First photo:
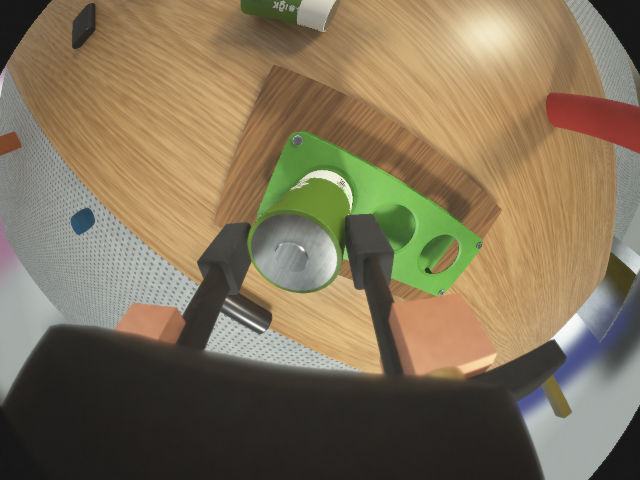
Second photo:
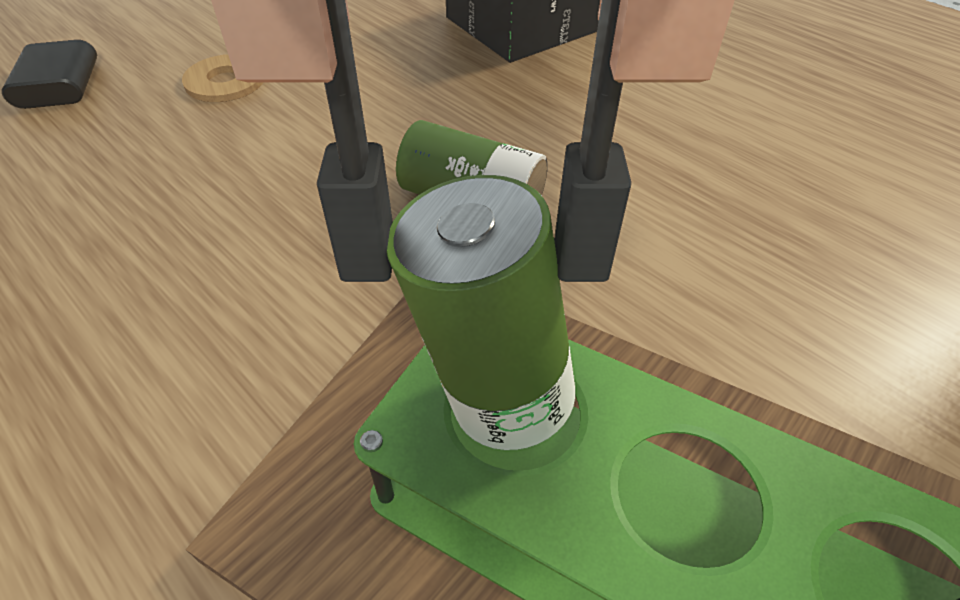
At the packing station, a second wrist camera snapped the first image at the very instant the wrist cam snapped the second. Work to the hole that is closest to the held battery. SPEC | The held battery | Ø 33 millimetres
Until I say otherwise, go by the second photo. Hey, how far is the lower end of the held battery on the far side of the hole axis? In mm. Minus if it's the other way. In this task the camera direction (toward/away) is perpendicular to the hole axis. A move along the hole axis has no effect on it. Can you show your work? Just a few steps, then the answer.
The second photo: leading end at (513, 394), hole at (515, 408)
The first photo: leading end at (323, 198), hole at (324, 197)
Let g be the gap along the axis, d the offset away from the second photo's camera, and s the offset to the right in the second photo
s ≈ -1.0 mm
In the second photo it looks 3.7 mm out along the axis: 0.52 g + 0.85 d = 3.7
In the first photo it looks 0.5 mm out along the axis: 0.31 g - 0.94 d + 0.14 s = 0.5
Solving: g = 5.3 mm, d = 1.1 mm
=> 1.1
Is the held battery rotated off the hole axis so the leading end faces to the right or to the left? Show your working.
Leading end at (513, 394)
50 mm back along its center line: (477, 265)
If it were straight, that would be at (524, 264)
The difference has a component of 46.5 px to the left
At about 4.8 px/mm, that's 46.5 / 4.8 = 9.7 mm
Its back end leans asin(9.7 / 50) = 11° that way, so its leading end points to the right
=> Right
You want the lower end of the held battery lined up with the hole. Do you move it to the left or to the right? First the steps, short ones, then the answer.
Leading end at (513, 394), hole at (515, 408)
Gap along the axis ≈ 5.3 mm
Pushed straight in, it lands at (512, 405)
Its miss has a component of 3.5 px to the left
Scale that way ≈ 3.66 px/mm
Offset = 3.5 / 3.66 = 1.0 mm
=> Right
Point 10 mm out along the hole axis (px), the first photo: (325, 203)
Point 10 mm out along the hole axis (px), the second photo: (517, 388)
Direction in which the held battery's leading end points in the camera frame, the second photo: [0.19, 0.64, 0.74]
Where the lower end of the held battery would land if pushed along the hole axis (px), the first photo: (323, 195)
